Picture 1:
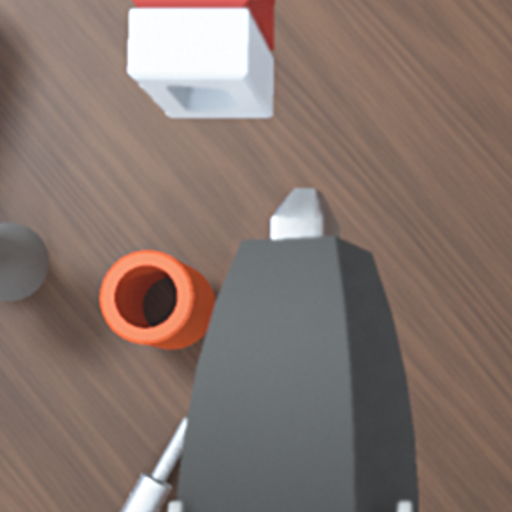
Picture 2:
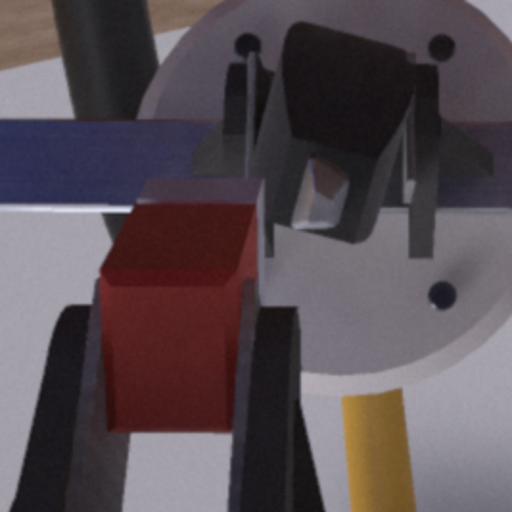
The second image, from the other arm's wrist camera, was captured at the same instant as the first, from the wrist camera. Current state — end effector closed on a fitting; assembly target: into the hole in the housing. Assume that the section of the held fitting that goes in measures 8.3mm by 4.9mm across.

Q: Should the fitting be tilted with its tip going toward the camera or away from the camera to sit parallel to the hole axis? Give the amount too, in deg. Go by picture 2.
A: 0°
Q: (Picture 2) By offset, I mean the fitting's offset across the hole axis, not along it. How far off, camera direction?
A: 3.1 mm too close to the camera.
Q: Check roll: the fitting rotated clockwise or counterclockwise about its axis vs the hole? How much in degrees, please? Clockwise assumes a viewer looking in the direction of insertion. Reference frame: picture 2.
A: Counterclockwise, 15°
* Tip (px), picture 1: (309, 191)
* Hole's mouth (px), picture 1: (204, 99)
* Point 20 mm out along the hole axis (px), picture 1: (199, 296)
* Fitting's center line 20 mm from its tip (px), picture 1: (306, 390)
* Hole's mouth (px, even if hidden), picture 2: (208, 246)
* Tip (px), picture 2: (320, 209)
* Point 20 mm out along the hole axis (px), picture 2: (231, 180)
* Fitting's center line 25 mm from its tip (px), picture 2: (330, 138)
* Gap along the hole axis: 9.3 mm
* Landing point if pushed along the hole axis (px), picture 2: (315, 242)
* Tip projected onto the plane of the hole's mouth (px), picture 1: (311, 100)
